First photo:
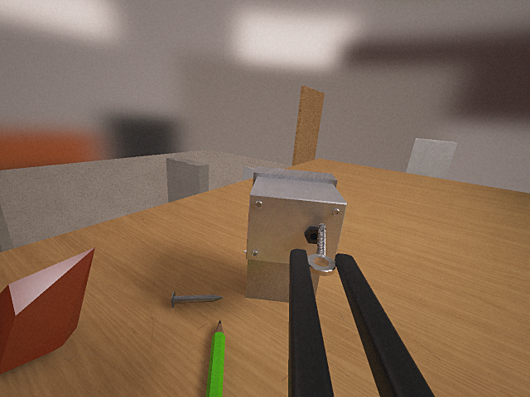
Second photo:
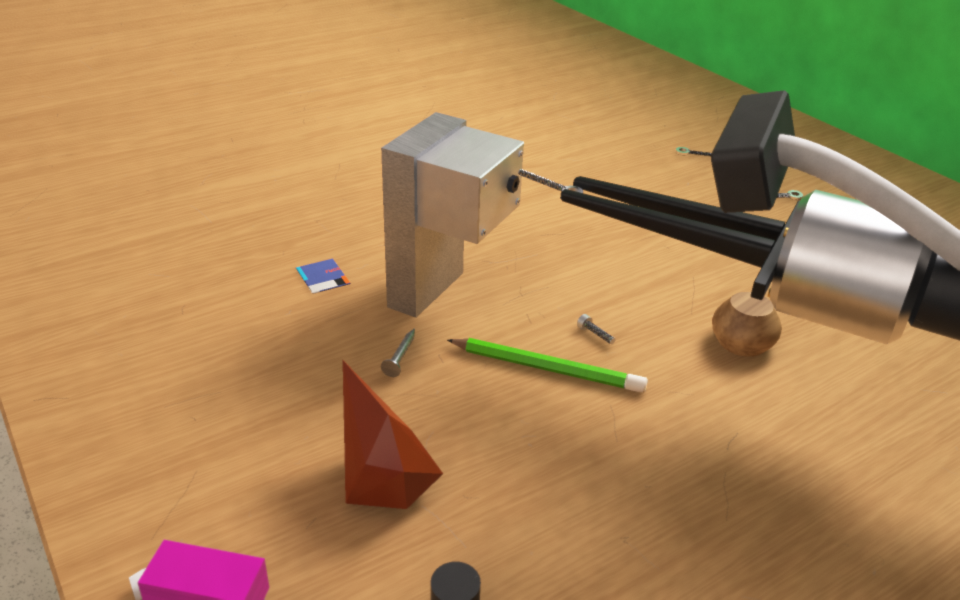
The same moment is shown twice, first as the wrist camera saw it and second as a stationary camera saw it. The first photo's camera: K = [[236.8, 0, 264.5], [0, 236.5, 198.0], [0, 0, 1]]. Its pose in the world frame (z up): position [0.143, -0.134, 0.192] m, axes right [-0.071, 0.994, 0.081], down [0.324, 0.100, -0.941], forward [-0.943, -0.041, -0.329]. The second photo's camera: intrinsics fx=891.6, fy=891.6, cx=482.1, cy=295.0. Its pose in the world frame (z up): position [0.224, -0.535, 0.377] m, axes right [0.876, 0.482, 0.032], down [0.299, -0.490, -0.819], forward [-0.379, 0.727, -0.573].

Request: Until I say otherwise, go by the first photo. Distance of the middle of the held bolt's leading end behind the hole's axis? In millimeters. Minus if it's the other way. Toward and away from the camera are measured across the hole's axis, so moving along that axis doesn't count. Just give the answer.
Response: -5

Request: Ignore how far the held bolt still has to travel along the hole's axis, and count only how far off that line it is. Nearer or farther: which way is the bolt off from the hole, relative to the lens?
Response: Nearer

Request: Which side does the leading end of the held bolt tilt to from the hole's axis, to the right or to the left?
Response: Right

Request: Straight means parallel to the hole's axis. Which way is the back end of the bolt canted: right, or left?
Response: It's canted left.

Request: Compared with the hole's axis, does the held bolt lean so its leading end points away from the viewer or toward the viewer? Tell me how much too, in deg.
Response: Away, 4 degrees

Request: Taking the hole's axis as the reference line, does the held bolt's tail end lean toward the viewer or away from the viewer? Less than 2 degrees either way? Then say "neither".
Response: Toward

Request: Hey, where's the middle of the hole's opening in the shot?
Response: x=313, y=236

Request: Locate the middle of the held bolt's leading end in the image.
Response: x=322, y=226

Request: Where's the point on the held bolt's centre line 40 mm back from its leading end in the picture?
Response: x=320, y=267

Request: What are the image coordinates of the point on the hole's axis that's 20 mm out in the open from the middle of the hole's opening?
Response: x=318, y=256

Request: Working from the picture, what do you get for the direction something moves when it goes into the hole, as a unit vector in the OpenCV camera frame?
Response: [0.07, -0.32, 0.94]

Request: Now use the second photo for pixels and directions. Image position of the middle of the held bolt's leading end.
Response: x=519, y=171

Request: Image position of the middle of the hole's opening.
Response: x=515, y=184

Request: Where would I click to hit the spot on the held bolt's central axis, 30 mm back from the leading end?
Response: x=561, y=188

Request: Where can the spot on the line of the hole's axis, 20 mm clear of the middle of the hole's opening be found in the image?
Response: x=546, y=193

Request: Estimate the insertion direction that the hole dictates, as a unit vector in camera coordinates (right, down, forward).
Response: [-0.88, -0.30, 0.38]

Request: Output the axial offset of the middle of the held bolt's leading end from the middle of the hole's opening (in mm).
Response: 0 mm

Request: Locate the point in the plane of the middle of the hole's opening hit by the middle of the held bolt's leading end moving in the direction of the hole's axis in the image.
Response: x=519, y=171

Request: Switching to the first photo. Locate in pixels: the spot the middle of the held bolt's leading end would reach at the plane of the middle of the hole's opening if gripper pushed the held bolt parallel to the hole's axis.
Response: x=322, y=226

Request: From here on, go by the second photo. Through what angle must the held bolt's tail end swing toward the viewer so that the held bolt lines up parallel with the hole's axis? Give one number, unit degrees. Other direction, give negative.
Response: -9
